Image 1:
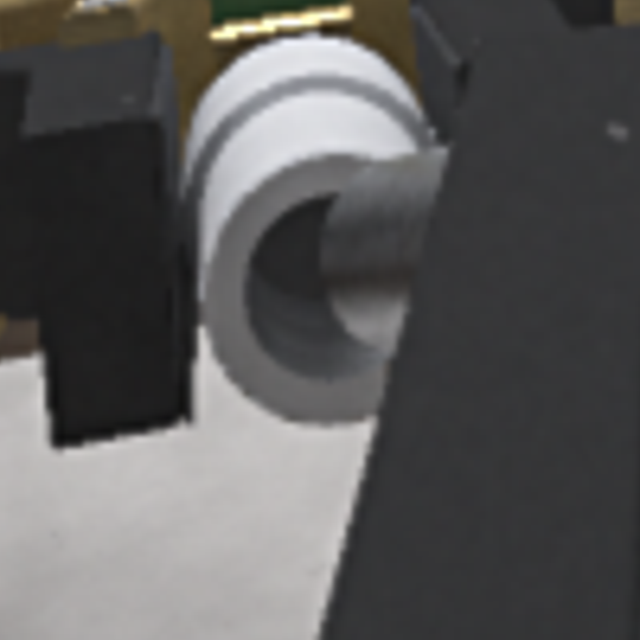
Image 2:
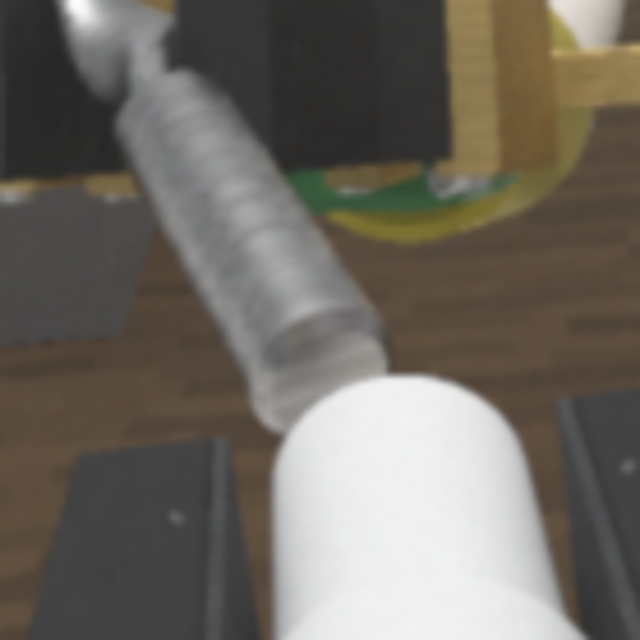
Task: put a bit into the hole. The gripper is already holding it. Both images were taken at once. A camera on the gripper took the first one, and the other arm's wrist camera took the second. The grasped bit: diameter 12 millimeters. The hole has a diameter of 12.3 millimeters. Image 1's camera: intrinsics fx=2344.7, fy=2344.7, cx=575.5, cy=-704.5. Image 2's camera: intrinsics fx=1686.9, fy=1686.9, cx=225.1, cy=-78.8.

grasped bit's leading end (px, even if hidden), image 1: (400, 254)
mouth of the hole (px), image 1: (333, 287)
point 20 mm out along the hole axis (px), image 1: (351, 366)
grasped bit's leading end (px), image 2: (329, 382)
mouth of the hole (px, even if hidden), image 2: (400, 487)
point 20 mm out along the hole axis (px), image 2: (381, 345)
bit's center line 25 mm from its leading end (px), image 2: (224, 209)
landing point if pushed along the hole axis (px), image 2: (334, 451)
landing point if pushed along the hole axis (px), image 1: (390, 223)
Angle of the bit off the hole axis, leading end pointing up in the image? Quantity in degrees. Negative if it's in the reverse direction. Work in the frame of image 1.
-13
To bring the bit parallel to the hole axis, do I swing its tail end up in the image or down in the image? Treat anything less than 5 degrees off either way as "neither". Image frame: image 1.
down
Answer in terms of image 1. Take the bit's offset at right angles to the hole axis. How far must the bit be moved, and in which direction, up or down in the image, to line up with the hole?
4 mm down
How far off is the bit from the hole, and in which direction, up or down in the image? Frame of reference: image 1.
4 mm up
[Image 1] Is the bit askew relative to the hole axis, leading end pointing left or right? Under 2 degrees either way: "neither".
left
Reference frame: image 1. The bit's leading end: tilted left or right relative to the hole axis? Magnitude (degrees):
17 degrees left
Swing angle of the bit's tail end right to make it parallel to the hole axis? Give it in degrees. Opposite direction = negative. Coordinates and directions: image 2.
19
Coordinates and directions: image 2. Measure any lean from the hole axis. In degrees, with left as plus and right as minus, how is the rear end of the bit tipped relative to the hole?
+19°
